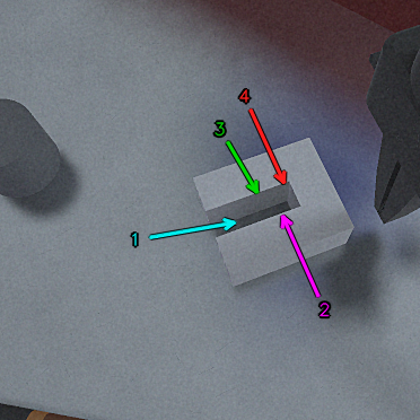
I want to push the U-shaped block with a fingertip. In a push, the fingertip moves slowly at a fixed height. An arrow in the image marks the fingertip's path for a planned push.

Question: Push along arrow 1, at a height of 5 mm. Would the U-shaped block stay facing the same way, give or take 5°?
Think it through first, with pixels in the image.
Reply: The push goes from (150, 237) to (233, 222).
In the image, it goes mostly right.
The center of mass is at (275, 210). Projected to the push's height, it's at (275, 216).
The push's line passes through the center of mass.
Pushing right, through the center of mass, slides it with almost no turn.
Answer: Yes.
